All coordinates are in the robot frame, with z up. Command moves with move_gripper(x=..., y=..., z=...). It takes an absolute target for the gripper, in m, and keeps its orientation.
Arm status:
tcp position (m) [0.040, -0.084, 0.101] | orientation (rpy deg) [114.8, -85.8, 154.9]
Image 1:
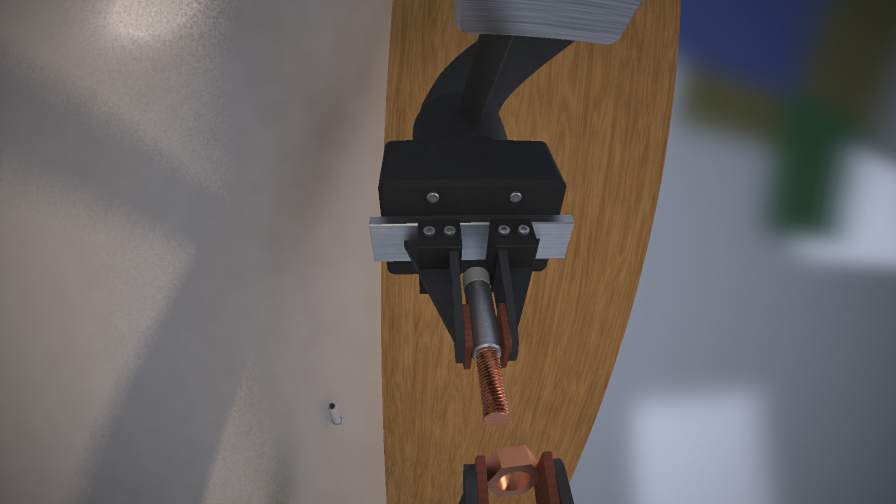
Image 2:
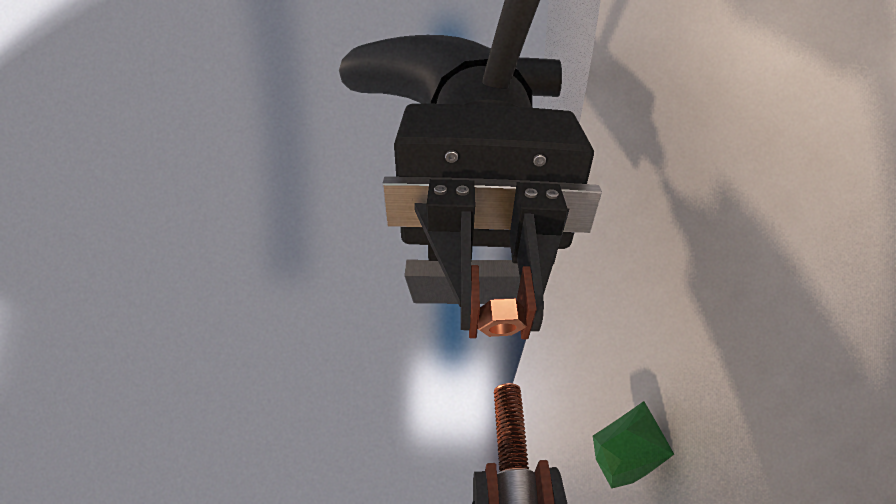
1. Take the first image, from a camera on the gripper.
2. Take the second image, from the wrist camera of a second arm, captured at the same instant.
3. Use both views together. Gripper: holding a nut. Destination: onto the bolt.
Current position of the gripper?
[0.040, -0.084, 0.101]
